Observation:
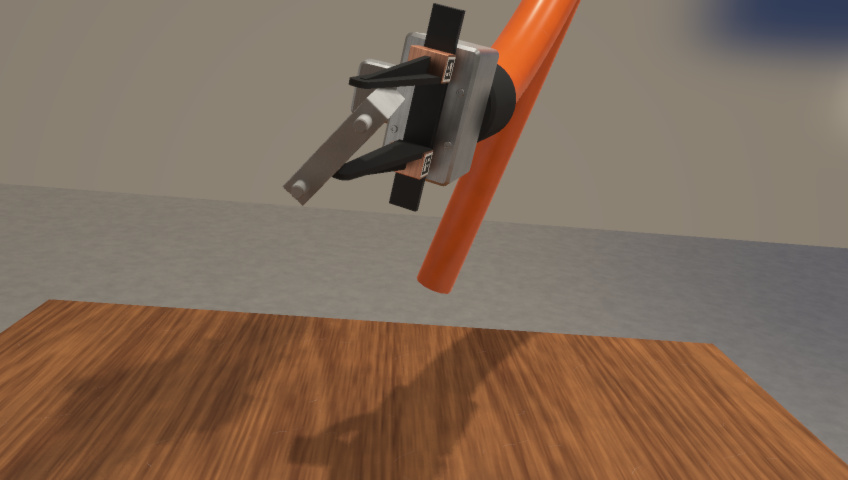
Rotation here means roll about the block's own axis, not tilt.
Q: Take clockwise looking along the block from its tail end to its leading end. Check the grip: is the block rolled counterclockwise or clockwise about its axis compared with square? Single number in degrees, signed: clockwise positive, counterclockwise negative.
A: -32

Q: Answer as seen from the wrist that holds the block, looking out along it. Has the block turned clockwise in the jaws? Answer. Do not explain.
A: No
